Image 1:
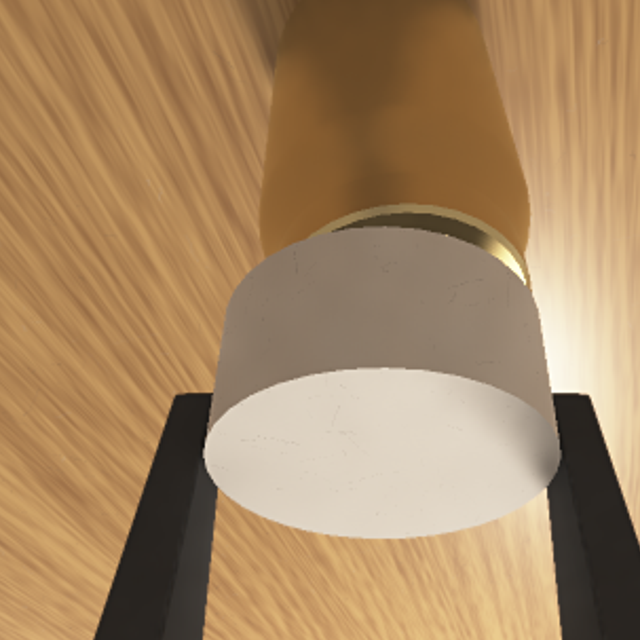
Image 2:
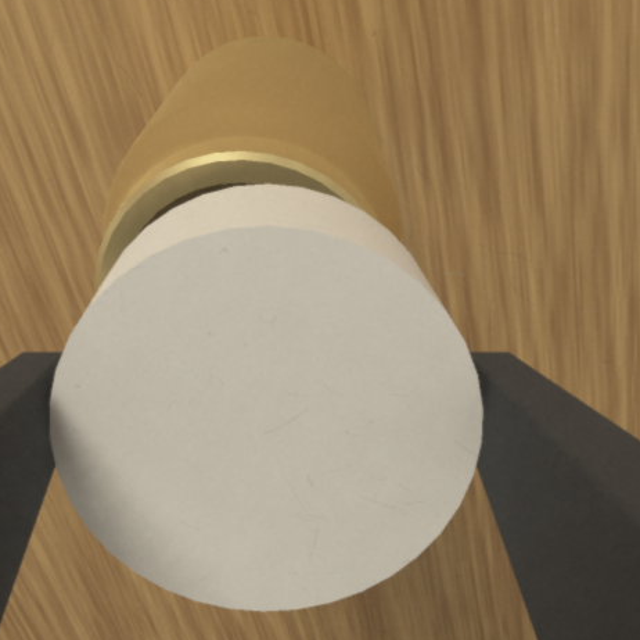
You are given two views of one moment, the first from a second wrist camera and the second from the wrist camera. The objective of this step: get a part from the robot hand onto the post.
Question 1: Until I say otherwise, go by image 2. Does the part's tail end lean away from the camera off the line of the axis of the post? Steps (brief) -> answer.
Leading end at (265, 361)
20 mm back along its center line: (265, 418)
If it were straight, that would be at (260, 432)
The difference has a component of 13.8 px towards the camera
At about 6.04 px/mm, that's 13.8 / 6.04 = 2.3 mm
Its tail end leans asin(2.3 / 20) = 7° that way, so its leading end points away from the camera
=> No

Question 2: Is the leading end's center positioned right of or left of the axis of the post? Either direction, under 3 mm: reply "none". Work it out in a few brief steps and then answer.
Leading end at (265, 361), post at (243, 304)
Gap along the axis ≈ 11.1 mm
Pushed straight on, it lands at (268, 329)
Its miss has a component of 28.3 px right
Scale that way ≈ 5.86 px/mm
Offset = 28.3 / 5.86 = 4.8 mm
=> Right

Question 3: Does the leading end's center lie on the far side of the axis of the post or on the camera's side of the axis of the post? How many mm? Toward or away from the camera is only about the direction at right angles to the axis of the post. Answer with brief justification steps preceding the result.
Image 2: leading end at (265, 361), post at (243, 304)
Image 1: leading end at (382, 342), post at (402, 317)
Let g be the gap along the axis, d the offset away from image 2's camera, and s the offset to the right in image 2
s ≈ 4.8 mm
In image 2 it looks 8.4 mm out along the axis: 0.43 g + 0.9 d - 0.04 s = 8.4
In image 1 it looks 4.1 mm out along the axis: 0.69 g - 0.71 d - 0.14 s = 4.1
Solving: g = 11.2 mm, d = 4.2 mm
=> Far side, 4.2 mm
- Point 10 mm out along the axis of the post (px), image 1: (405, 354)
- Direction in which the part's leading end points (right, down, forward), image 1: [0.00, -0.83, 0.55]
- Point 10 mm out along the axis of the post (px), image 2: (238, 331)
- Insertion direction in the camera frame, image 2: [0.04, -0.51, 0.86]
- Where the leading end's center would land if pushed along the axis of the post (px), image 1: (379, 300)
